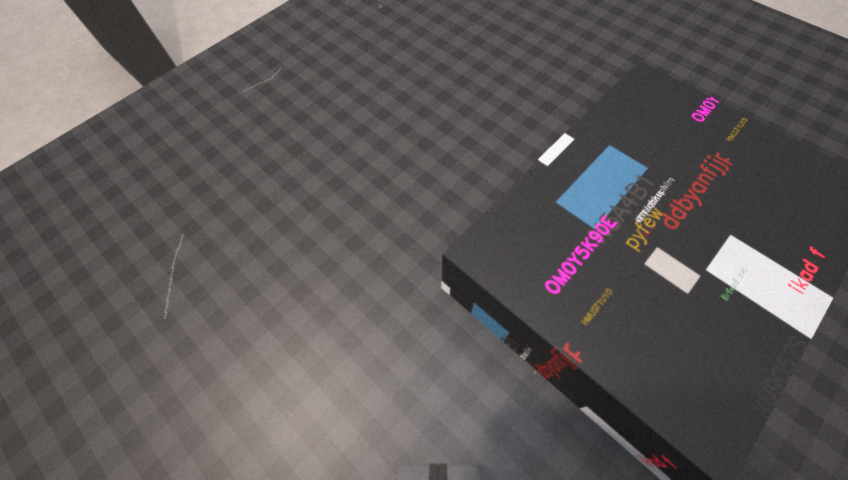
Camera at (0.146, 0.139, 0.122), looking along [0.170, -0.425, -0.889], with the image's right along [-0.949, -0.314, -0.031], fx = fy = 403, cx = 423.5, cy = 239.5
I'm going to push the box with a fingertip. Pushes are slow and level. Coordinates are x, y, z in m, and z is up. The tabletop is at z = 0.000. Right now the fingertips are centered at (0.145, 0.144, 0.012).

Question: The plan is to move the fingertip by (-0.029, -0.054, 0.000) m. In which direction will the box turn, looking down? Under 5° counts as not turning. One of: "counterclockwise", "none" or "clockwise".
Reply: none
